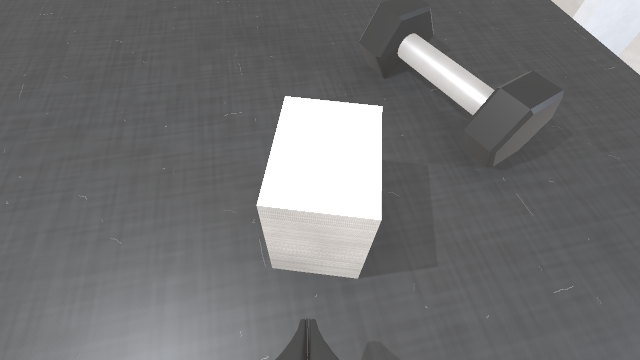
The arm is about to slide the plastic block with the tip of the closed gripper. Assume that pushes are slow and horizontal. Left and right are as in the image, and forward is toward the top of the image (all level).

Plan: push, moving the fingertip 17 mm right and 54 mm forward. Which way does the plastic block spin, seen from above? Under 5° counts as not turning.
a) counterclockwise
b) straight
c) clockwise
a

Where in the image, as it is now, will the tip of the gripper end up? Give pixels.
(343, 220)

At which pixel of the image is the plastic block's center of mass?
(323, 192)

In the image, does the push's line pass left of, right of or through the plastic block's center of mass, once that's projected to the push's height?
Right of it
